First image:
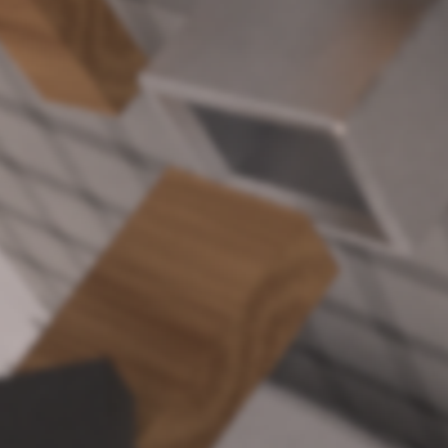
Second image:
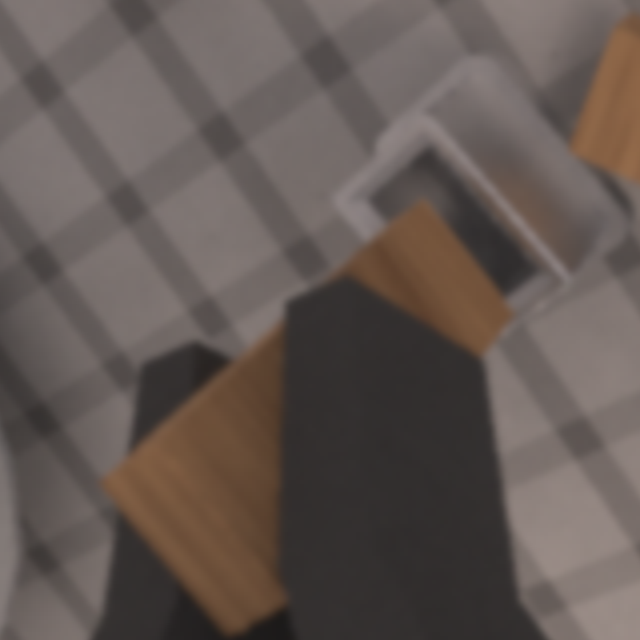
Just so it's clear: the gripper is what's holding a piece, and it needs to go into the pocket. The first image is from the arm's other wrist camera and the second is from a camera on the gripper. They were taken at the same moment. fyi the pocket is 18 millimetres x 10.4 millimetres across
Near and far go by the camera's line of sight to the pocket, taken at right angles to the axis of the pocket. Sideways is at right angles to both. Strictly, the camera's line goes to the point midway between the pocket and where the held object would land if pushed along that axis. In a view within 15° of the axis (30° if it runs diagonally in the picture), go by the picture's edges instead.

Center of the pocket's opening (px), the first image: (270, 167)
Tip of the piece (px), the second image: (445, 273)
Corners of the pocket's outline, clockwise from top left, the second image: (360, 205), (422, 148), (535, 278), (469, 329)

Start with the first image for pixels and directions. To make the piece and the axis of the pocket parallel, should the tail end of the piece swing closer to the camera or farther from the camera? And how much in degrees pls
Closer, 1.6°

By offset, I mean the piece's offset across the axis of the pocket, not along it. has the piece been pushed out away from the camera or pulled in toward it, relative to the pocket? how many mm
pulled in toward the camera, 1.7 mm
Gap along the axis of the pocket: 4.9 mm
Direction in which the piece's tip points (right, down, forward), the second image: [0.36, -0.41, 0.84]
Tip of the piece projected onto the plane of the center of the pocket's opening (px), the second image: (461, 256)
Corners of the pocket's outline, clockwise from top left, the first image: (170, 105), (325, 145), (374, 232), (223, 186)

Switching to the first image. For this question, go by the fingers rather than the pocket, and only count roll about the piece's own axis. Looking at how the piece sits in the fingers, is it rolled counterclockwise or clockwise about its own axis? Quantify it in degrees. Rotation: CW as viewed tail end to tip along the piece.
Counterclockwise, 10.8°

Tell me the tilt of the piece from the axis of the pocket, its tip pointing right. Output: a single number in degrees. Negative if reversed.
-1.7
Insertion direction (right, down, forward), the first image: [0.59, -0.76, 0.27]
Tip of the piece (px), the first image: (254, 216)
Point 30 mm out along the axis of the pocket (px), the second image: (324, 366)
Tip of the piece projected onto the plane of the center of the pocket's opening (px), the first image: (289, 172)

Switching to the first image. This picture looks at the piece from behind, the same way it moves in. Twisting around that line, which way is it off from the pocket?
Clockwise.
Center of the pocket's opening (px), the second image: (446, 241)
